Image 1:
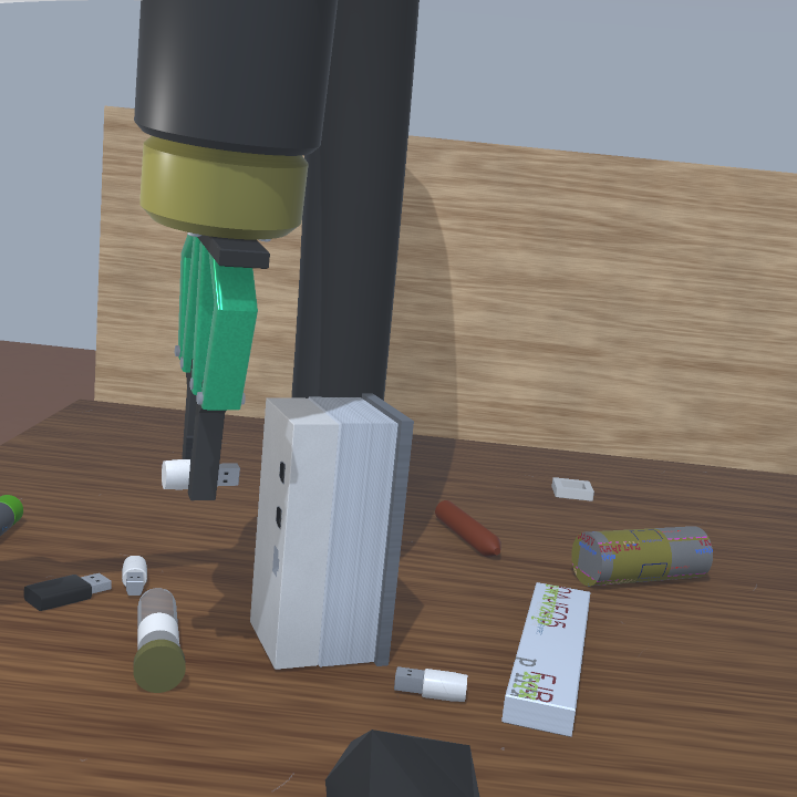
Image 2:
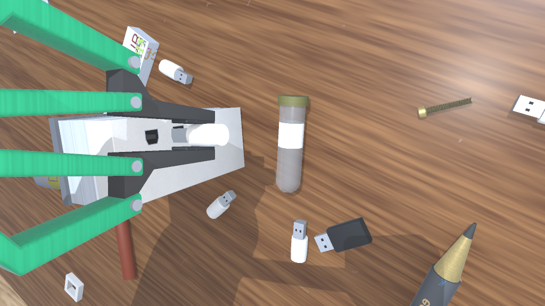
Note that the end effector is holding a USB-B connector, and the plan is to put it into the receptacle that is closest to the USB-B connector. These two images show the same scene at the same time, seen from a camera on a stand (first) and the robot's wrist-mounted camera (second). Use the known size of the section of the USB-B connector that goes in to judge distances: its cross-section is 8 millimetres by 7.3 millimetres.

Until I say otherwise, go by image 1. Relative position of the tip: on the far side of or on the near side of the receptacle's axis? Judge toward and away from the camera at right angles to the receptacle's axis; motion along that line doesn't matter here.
Near side

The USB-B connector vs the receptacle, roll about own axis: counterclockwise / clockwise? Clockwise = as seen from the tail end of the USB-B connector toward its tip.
Clockwise
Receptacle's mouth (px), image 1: (282, 471)
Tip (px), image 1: (237, 473)
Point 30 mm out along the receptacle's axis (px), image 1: (211, 473)
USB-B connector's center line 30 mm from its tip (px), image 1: (164, 475)
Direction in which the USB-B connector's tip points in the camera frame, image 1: [0.92, 0.00, 0.39]
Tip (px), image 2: (176, 135)
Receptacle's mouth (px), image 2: (152, 137)
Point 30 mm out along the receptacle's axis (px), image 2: (192, 137)
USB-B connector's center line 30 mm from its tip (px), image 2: (221, 134)
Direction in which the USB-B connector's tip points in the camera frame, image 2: [-0.87, -0.01, 0.50]
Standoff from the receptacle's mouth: 19.5 mm
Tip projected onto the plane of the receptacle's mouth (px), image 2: (151, 135)
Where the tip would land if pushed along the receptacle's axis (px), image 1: (282, 472)
